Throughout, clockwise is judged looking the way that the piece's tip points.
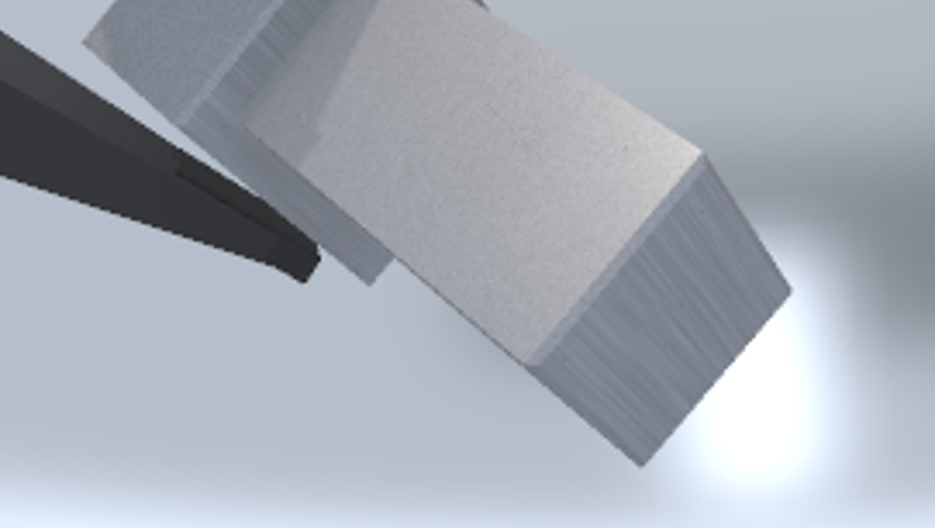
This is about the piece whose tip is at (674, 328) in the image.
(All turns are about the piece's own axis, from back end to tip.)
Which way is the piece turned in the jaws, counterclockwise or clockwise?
counterclockwise
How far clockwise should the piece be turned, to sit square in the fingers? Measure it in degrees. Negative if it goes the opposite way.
13
